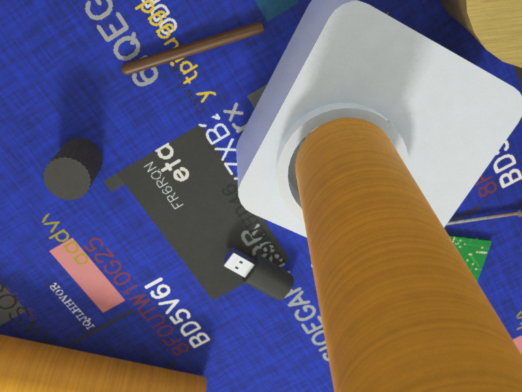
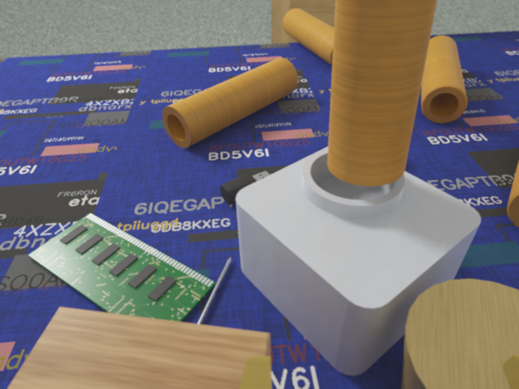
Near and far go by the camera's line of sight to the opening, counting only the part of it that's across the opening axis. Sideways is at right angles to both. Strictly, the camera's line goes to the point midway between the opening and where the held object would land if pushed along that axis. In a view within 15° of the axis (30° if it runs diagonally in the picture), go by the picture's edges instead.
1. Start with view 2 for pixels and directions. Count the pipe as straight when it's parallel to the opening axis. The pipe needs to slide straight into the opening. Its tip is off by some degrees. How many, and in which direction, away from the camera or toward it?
3 degrees, toward the camera.
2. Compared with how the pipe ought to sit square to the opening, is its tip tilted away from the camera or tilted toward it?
Toward it
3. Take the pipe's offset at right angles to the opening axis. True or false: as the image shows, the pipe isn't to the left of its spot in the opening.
True
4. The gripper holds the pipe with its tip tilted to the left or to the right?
The tip is tilted to the right.
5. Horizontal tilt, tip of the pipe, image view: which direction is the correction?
Left
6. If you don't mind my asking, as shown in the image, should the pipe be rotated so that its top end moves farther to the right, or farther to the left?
Its top end should move 3° farther to the right.
